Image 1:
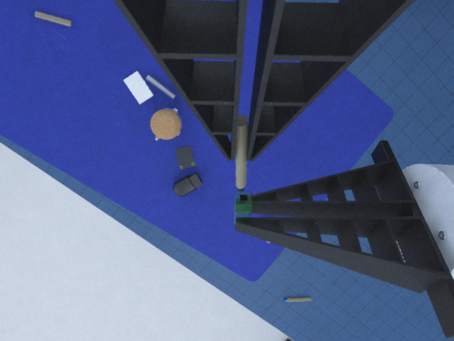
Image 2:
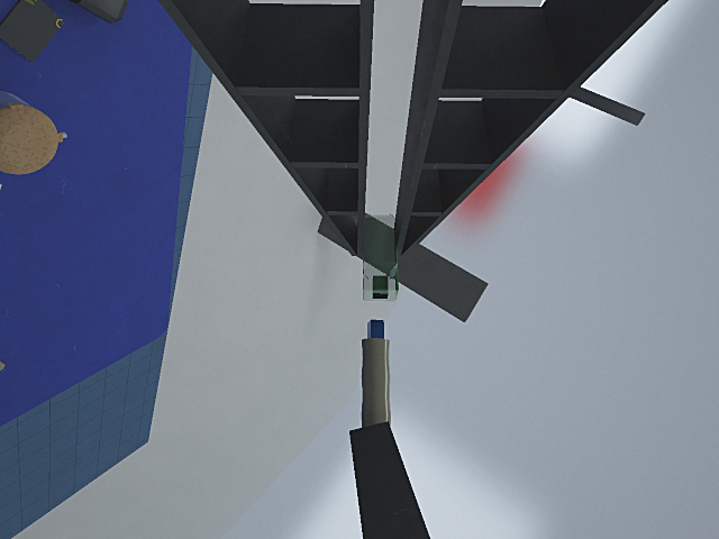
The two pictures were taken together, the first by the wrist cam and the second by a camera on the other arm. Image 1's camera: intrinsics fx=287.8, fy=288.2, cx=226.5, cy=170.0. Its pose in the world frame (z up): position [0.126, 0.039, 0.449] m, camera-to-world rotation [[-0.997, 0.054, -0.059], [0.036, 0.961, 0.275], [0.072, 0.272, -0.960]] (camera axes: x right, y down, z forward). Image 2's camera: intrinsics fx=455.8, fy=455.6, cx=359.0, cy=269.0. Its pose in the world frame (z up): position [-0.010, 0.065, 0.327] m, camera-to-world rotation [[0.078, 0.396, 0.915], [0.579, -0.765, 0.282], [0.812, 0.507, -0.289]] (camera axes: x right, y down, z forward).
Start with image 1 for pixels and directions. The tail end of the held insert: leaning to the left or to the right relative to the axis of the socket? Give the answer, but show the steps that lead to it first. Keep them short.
Leading end at (241, 188)
30 mm back along its center line: (241, 150)
If it were straight, that would be at (244, 151)
The difference has a component of 3.2 px to the left
At about 2.17 px/mm, that's 3.2 / 2.17 = 1.5 mm
Its tail end leans asin(1.5 / 30) = 3° that way, so its leading end points to the right
Answer: Left

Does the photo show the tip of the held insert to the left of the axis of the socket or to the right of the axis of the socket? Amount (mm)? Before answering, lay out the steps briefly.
Leading end at (241, 188), socket at (243, 197)
Gap along the axis ≈ 6.7 mm
Pushed straight in, it lands at (240, 195)
Its miss has a component of 3.3 px to the left
Scale that way ≈ 1.79 px/mm
Offset = 3.3 / 1.79 = 1.8 mm
Answer: Left, 1.8 mm

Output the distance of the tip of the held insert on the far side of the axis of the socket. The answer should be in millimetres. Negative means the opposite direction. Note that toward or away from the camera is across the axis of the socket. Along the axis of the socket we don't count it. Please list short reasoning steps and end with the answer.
Image 1: leading end at (241, 188), socket at (243, 197)
Image 2: leading end at (375, 321), socket at (380, 295)
Let g be the gap along the axis, d the offset away from image 1's camera, and s the offset to the right in image 1
s ≈ -1.8 mm
In image 1 it looks 4.6 mm out along the axis: 0.55 g + 0.83 d + 0.01 s = 4.6
In image 2 it looks 6.9 mm out along the axis: 0.94 g - 0.05 d - 0.34 s = 6.9
Solving: g = 6.7 mm, d = 1.1 mm
Answer: 1.1
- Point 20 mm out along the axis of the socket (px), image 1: (245, 175)
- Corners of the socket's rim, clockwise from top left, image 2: (373, 293), (388, 293), (387, 298), (372, 298)
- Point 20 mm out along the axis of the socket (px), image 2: (381, 369)
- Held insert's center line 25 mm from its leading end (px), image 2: (376, 417)
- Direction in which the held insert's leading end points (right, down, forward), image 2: [0.01, -0.94, 0.35]
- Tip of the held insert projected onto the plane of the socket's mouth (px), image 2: (375, 298)
